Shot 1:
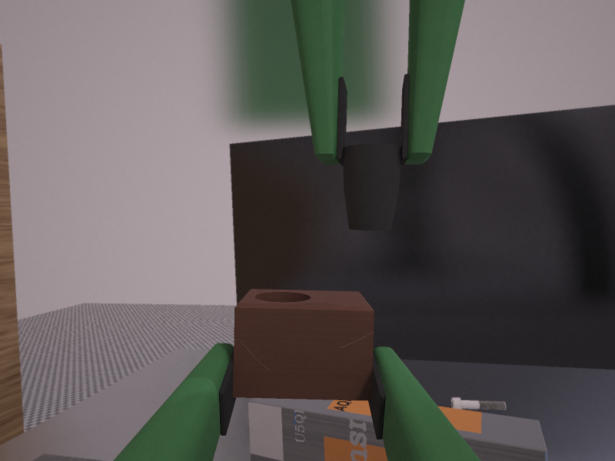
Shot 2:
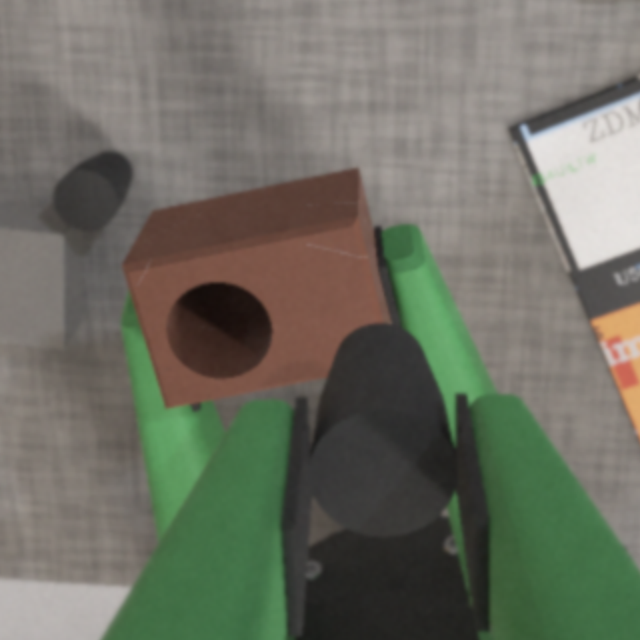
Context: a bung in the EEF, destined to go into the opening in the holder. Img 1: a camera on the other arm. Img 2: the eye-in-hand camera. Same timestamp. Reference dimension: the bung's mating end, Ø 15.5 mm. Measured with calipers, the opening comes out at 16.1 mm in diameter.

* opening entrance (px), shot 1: (282, 296)
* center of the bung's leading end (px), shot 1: (369, 229)
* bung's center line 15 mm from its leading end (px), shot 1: (371, 176)
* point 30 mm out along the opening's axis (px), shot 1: (285, 192)
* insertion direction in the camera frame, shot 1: [-0.02, 1.00, 0.02]
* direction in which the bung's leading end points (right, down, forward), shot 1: [-0.02, 1.00, 0.07]
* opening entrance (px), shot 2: (219, 330)
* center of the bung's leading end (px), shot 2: (380, 363)
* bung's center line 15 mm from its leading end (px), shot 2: (382, 431)
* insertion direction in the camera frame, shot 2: [0.01, -0.27, 0.96]
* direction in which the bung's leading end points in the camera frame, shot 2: [0.01, -0.31, 0.95]
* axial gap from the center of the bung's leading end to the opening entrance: 20 mm
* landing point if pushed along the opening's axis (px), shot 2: (378, 297)
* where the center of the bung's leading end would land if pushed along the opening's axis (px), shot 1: (367, 298)
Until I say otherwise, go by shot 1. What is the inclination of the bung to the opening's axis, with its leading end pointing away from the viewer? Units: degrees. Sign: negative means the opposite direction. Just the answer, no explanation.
2.6
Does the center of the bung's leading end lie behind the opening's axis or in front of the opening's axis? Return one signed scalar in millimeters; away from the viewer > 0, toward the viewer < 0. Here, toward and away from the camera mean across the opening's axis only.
1
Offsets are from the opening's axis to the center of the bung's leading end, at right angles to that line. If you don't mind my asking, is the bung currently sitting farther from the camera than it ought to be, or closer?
farther
